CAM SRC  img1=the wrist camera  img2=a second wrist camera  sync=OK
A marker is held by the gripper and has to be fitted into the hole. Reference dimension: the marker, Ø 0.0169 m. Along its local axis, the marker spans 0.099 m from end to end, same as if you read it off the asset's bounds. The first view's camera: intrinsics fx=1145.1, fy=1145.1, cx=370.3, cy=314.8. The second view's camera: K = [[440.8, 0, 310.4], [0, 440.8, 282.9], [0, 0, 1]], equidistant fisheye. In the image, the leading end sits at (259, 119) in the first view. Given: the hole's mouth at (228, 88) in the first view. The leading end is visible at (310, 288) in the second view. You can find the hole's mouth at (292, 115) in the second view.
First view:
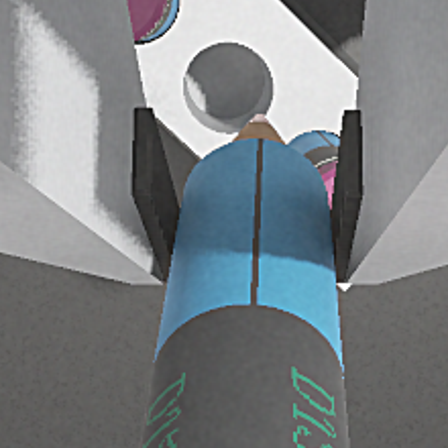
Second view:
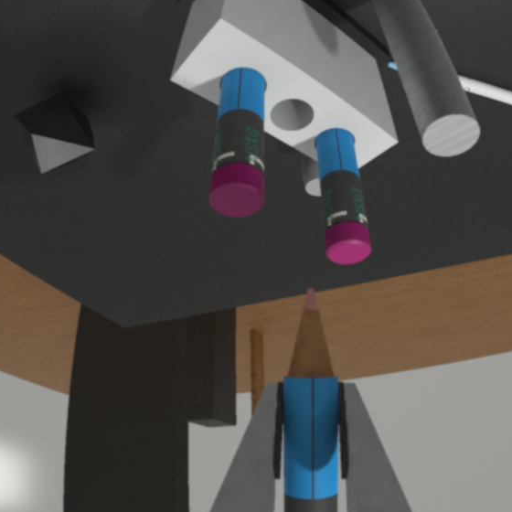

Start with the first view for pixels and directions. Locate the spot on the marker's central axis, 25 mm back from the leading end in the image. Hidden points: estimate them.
(256, 197)

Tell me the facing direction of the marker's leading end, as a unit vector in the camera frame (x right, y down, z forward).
[-0.07, -0.51, 0.86]

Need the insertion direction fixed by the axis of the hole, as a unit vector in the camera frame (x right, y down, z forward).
[-0.14, -0.24, 0.96]

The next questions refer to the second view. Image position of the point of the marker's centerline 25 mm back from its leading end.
(310, 368)

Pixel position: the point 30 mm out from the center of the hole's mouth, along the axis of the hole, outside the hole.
(294, 167)

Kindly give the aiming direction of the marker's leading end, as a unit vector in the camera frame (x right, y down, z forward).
[0.00, -0.99, 0.17]

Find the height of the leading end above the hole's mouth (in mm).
80.4

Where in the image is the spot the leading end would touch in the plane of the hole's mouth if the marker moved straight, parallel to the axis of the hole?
(299, 115)

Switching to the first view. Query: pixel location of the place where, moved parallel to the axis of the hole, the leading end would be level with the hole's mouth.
(243, 89)

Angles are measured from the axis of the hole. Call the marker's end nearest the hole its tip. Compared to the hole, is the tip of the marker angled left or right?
Right.

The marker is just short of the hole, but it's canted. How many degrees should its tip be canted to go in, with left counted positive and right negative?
+4°

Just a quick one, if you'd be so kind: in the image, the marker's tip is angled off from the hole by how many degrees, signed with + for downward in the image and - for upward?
-17°

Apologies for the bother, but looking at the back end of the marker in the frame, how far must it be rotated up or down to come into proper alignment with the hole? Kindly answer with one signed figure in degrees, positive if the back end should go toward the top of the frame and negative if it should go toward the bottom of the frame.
+17°

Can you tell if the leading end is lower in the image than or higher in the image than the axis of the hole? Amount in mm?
0.2 mm lower

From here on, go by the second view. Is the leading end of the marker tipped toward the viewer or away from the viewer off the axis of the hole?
Toward

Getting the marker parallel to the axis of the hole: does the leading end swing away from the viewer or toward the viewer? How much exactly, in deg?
17 deg away
